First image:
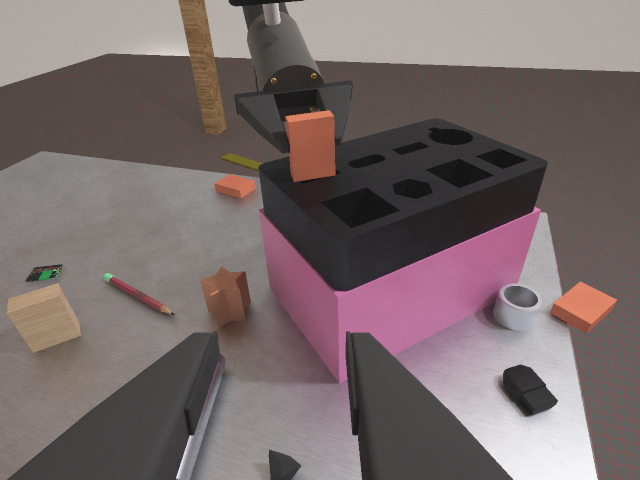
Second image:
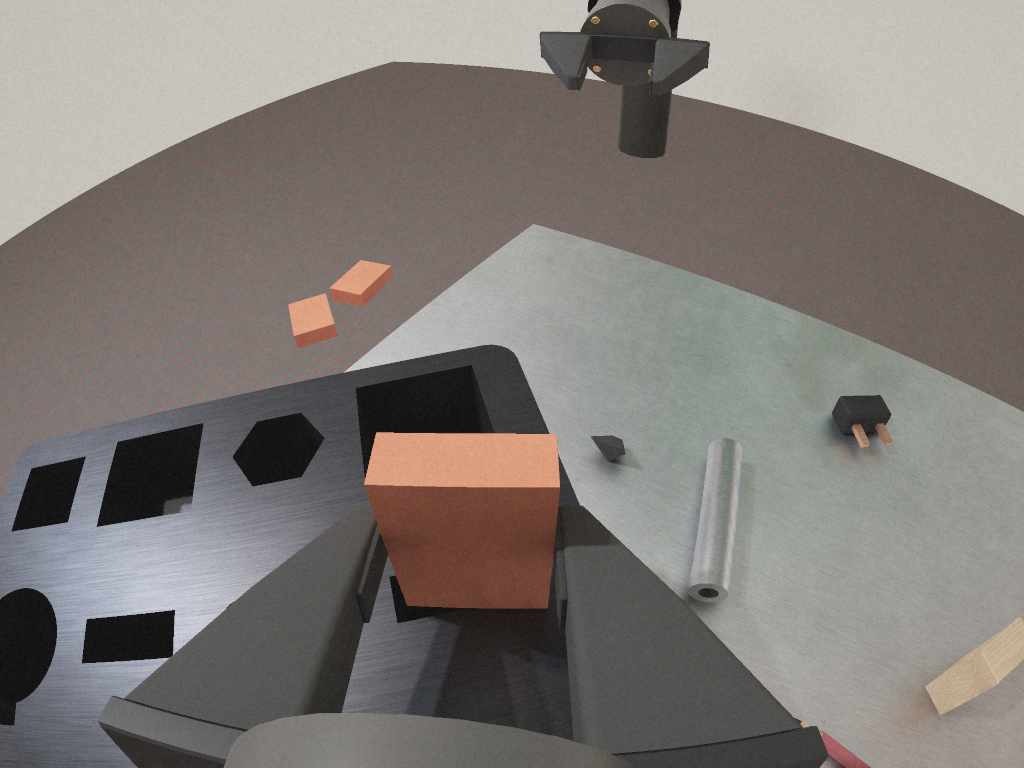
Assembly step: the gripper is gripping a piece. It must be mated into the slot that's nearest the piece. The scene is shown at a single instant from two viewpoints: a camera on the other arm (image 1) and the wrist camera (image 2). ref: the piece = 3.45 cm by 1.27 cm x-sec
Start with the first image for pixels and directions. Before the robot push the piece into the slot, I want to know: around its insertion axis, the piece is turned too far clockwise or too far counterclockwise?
Too far clockwise

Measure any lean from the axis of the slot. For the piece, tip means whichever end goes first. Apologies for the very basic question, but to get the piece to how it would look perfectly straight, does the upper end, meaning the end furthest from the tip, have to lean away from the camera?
Yes

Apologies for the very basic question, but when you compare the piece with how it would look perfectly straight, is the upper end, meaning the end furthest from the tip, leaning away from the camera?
No

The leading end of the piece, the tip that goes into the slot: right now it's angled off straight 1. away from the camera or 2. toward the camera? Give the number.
1

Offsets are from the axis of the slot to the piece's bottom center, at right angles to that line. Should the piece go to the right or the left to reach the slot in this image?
The right

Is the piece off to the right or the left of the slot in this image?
The left
